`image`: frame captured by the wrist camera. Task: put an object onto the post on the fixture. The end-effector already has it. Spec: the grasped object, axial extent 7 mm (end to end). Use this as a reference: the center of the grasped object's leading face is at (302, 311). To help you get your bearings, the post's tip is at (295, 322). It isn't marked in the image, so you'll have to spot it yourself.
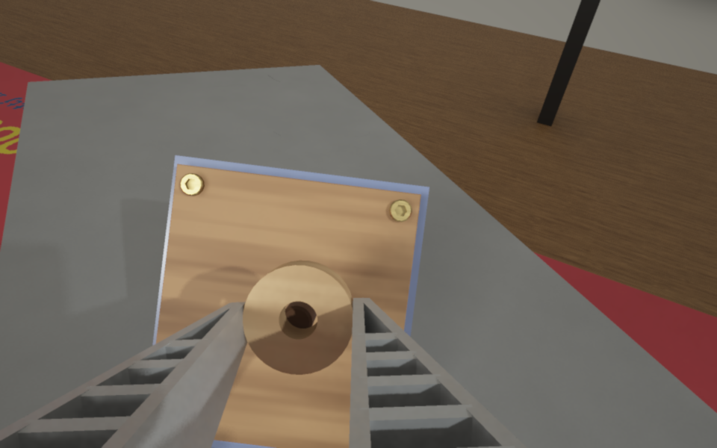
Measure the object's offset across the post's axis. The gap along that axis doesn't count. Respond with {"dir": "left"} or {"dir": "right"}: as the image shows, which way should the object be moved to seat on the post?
{"dir": "left"}
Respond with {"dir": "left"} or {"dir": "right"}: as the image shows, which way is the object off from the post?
{"dir": "right"}
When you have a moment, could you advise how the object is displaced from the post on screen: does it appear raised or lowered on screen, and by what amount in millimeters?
Raised, 3 mm
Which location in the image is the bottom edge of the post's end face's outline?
(295, 336)
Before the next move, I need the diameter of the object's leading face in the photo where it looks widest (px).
102
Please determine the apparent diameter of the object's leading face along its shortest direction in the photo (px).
100
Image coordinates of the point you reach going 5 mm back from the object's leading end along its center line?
(299, 317)
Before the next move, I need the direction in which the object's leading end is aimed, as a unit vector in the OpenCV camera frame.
[0.00, -0.05, 1.00]
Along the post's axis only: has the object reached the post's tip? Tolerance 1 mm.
yes
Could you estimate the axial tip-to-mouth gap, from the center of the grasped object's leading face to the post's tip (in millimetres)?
1
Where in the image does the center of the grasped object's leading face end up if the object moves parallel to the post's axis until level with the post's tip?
(303, 310)
